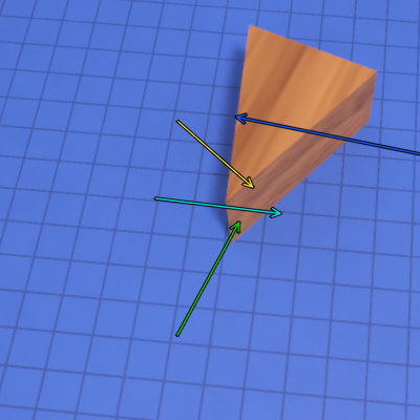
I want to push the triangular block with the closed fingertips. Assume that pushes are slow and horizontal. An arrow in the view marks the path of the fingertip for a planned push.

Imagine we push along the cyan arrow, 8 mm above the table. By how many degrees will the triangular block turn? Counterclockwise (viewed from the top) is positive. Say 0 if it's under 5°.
31
